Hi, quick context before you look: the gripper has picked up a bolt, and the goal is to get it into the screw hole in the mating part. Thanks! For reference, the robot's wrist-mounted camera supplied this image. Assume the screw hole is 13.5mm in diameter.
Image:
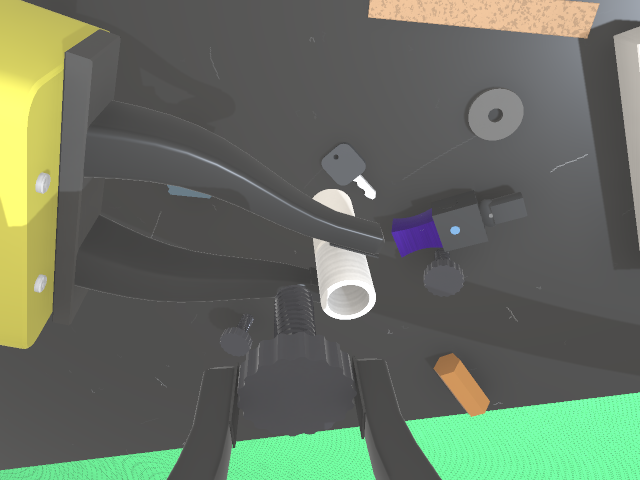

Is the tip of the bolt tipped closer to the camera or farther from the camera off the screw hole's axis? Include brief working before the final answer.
If it were straight, the bolt would be seen about 45° from end-on
It's seen about 40° from end-on
Its tail end leans 45 - 40 = 5° closer to the camera, so its tip points farther from the camera
Final answer: farther

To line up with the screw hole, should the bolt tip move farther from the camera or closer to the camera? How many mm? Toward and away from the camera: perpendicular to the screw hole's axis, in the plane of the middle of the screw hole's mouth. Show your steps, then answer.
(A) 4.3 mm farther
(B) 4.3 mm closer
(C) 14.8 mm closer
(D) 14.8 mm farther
Tip at [293, 299], screw hole at [348, 300]
Gap along the axis ≈ 0.6 mm
Pushed straight in, it lands at [293, 297]
Its miss has a component of 9.7 px closer to the camera
Scale that way ≈ 2.27 px/mm
Offset = 9.7 / 2.27 = 4.3 mm
Final answer: A
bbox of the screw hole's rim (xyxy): [327, 285, 369, 315]
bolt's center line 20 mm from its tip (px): [295, 346]
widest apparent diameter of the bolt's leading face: 37 px
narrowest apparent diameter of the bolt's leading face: 29 px
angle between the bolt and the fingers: 4°
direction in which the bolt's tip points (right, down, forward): [-0.07, -0.53, 0.84]
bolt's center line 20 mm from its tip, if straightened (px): [296, 350]
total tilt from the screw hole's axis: 5°
